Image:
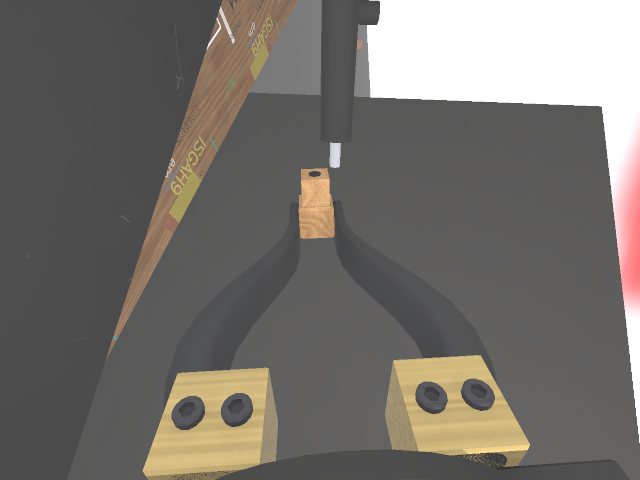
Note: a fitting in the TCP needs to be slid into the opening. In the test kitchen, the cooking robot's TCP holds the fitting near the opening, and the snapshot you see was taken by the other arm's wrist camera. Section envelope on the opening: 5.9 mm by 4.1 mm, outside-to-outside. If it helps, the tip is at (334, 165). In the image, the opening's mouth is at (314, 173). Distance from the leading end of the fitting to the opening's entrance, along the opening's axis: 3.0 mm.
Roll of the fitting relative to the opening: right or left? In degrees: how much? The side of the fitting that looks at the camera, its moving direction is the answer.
Can't tell exactly from this view: probably between 12° left and 20° right. I'd look again from closer, or from another side.

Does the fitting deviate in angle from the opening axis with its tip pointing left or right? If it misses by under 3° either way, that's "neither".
neither

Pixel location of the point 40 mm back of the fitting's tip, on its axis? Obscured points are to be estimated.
(339, 37)

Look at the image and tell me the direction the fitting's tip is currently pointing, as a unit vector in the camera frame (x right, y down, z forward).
[-0.01, 0.87, 0.49]

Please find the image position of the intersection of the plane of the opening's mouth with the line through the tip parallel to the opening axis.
(334, 173)
